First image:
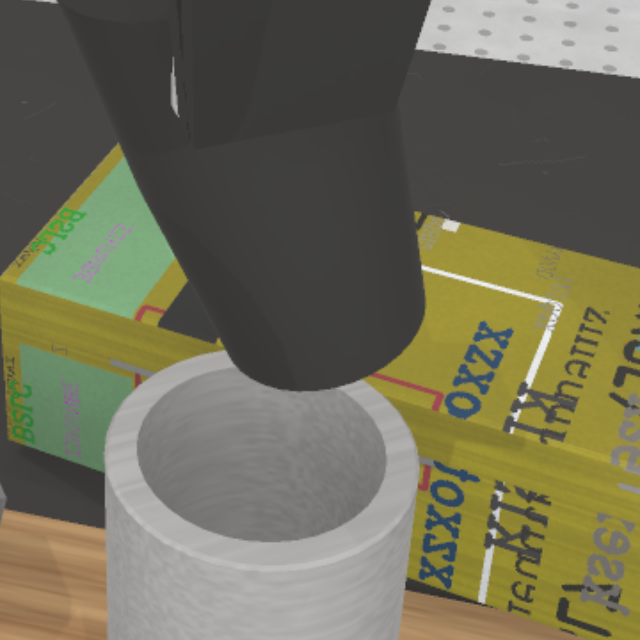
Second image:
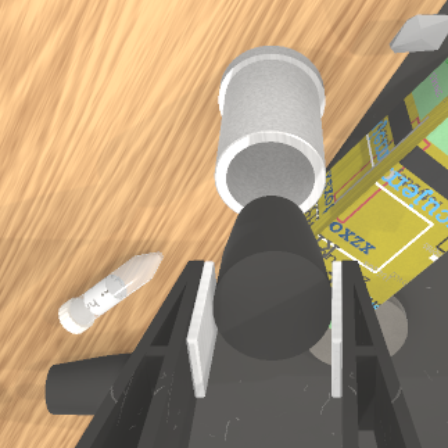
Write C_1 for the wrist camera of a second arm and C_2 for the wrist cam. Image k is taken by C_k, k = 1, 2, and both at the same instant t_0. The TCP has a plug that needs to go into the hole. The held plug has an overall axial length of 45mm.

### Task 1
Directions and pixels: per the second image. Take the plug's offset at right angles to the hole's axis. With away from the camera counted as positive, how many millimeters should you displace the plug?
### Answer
-5.8 mm

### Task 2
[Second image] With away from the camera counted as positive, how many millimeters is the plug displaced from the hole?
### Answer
5.8 mm

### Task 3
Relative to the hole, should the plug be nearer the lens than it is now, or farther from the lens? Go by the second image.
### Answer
Nearer

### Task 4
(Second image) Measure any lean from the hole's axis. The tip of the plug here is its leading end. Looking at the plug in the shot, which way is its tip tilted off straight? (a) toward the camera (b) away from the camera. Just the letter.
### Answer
b
